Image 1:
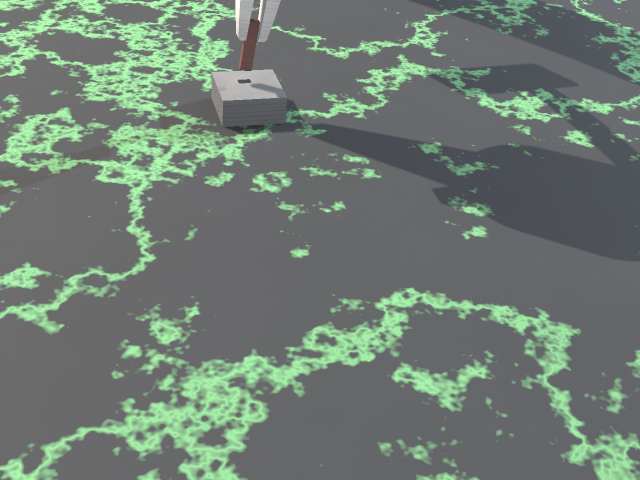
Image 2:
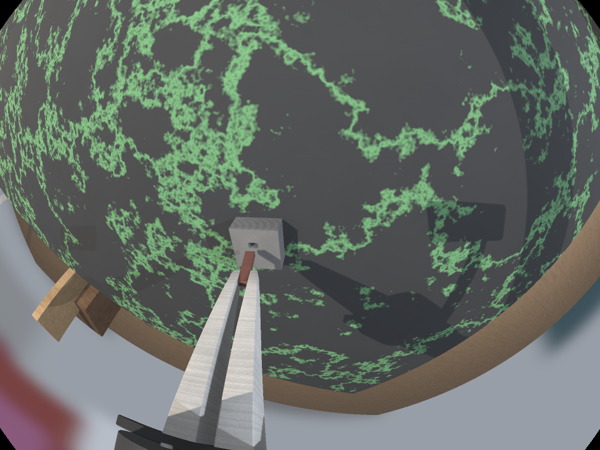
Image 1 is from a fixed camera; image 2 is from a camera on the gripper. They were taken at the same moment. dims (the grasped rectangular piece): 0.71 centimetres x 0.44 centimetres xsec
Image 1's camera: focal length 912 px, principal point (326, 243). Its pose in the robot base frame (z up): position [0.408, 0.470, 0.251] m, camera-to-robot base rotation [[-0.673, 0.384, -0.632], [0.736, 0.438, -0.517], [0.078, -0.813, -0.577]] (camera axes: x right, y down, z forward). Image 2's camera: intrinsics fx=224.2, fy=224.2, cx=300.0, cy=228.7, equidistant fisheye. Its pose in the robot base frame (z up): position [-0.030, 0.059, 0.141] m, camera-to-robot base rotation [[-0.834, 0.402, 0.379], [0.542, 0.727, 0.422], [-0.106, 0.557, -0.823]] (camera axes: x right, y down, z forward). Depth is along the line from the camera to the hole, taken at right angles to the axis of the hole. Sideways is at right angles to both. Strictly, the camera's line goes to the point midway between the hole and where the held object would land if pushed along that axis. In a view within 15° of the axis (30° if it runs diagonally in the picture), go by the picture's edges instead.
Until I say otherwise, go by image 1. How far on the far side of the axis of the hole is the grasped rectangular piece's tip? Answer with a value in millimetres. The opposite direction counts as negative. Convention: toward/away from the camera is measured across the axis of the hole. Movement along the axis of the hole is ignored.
-0.7
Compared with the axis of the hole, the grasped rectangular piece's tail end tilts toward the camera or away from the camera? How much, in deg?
1 degree away
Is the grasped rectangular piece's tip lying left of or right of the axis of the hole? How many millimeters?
0.1 mm right
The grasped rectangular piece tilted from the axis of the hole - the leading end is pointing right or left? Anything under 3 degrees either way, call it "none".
Left
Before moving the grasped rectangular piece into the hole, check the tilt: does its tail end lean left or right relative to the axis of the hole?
Right
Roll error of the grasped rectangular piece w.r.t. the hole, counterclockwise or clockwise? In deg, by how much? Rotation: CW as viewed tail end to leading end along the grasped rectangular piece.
Hard to tell from this view: probably between 20 degrees clockwise and 12 degrees counterclockwise. I'd look again from closer, or from another side.
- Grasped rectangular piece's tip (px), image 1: (245, 69)
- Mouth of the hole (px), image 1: (244, 81)
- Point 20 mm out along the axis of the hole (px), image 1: (245, 49)
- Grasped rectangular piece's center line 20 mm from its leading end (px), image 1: (250, 37)
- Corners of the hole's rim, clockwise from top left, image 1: (237, 79), (250, 79), (252, 82), (238, 83)
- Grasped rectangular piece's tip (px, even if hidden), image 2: (250, 253)
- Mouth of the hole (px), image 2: (253, 245)
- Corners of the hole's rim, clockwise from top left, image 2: (247, 242), (257, 243), (258, 248), (248, 247)
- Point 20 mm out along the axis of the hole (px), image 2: (245, 263)
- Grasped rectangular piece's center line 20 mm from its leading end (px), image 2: (245, 272)
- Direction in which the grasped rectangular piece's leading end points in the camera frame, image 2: [-0.02, -0.56, 0.83]
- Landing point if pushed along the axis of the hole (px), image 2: (253, 246)
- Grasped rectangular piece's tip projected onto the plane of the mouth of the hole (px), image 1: (244, 81)
